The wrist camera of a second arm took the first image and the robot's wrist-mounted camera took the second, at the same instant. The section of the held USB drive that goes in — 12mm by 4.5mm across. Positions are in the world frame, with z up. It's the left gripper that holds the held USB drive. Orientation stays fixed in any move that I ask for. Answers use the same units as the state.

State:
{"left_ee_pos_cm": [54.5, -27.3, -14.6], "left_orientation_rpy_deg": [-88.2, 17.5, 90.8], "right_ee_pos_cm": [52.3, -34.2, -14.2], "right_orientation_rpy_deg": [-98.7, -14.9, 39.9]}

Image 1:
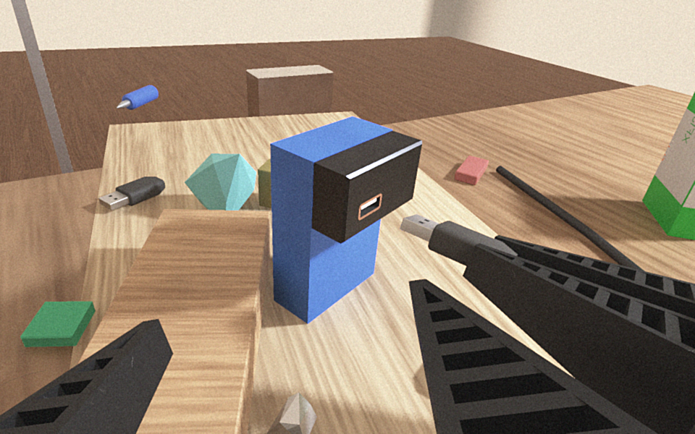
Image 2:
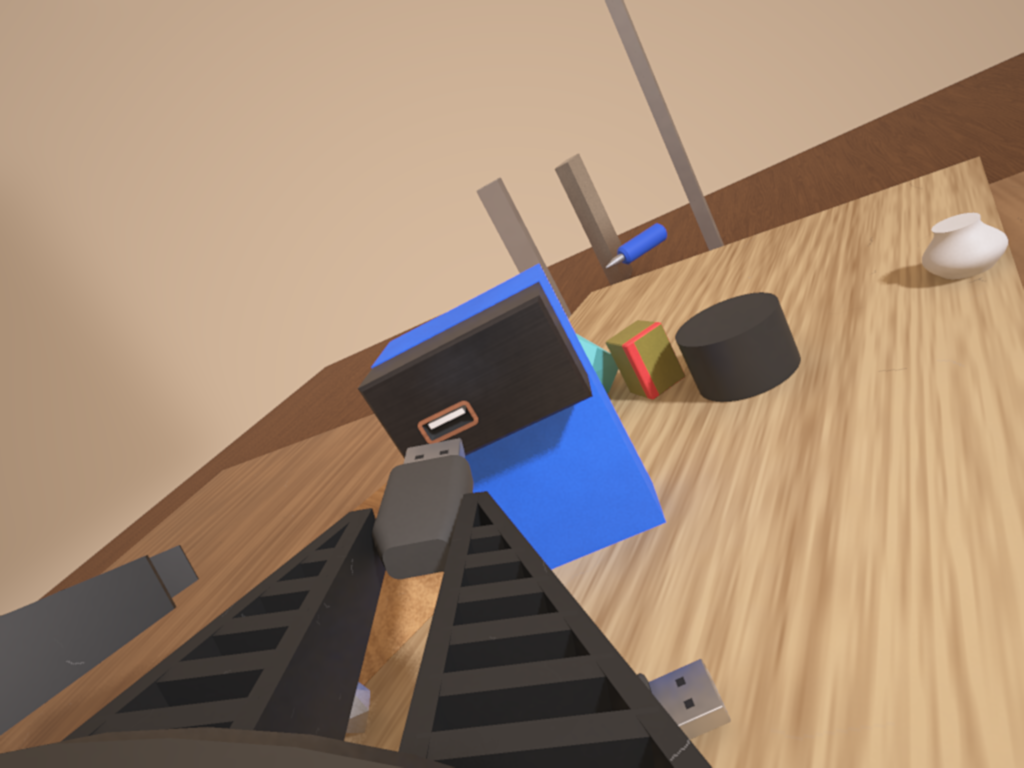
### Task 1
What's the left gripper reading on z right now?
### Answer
-14.6 cm
